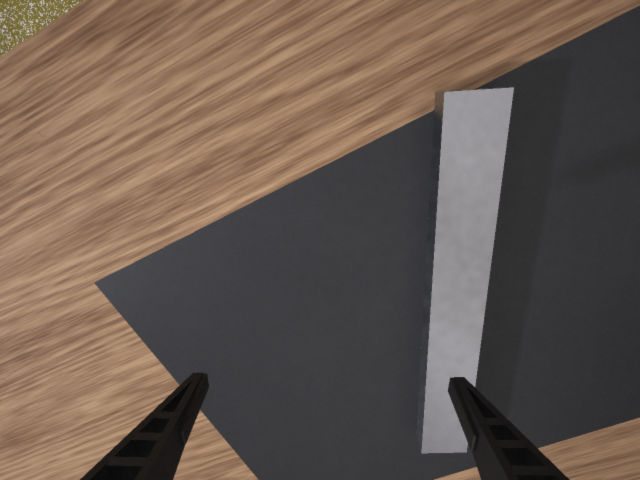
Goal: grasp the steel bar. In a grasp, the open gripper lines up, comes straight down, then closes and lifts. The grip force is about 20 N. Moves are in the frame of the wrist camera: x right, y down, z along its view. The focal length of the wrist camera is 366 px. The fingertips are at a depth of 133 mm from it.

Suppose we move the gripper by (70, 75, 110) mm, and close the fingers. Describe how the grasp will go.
It swings in the fingers, since they grip too far from its center of mass.

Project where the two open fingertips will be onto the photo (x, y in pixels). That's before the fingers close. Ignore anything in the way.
(363, 429) and (495, 432)

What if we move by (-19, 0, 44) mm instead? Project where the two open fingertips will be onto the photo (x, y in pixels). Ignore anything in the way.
(197, 345) and (377, 347)

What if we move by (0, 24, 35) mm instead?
(231, 402) and (421, 406)

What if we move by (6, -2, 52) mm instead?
(250, 336) and (423, 338)

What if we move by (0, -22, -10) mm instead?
(199, 327) and (459, 330)
